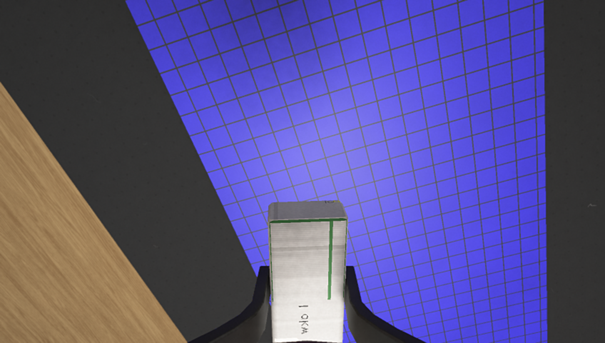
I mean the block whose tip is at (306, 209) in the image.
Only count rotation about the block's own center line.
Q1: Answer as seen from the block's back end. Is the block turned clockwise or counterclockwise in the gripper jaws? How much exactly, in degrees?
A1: clockwise, 4.4°
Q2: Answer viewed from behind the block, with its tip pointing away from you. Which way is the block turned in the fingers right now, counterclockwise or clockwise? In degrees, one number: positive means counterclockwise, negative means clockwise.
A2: -4.4
